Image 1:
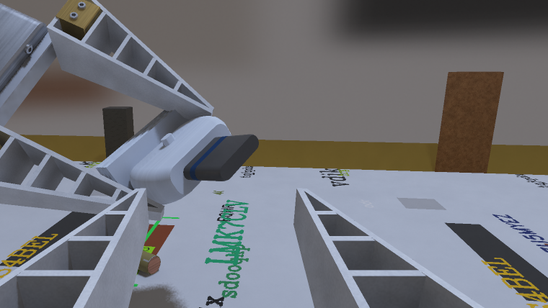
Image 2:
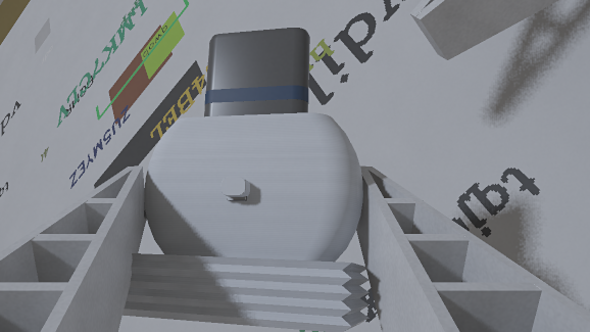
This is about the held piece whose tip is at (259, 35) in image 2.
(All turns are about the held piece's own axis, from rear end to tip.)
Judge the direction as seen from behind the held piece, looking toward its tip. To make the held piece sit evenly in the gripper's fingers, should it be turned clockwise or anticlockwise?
clockwise
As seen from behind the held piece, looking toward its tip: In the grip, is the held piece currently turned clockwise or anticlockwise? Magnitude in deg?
anticlockwise, 18°
